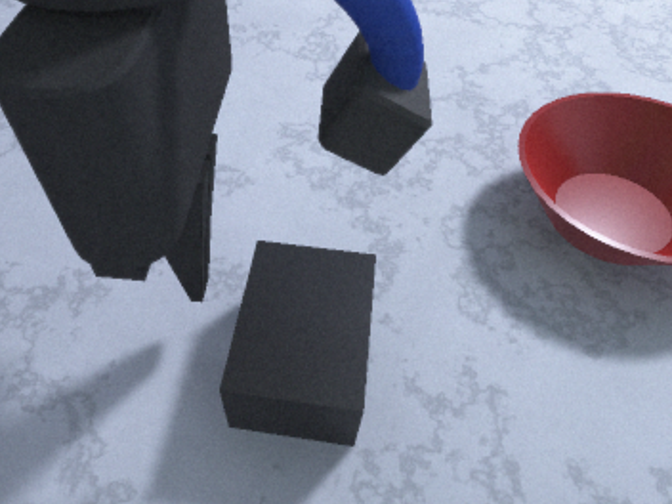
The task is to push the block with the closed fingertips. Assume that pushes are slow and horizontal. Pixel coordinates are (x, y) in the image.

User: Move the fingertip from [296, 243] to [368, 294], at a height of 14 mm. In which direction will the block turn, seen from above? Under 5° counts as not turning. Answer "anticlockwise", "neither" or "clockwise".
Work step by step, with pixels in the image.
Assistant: In the image, it goes mostly right.
The center of mass is at [303, 339]. Projected to the push's height, it's at [303, 345].
The push's line passes above the center of mass.
Pushing right, above the center of mass, turns it clockwise.
Answer: clockwise
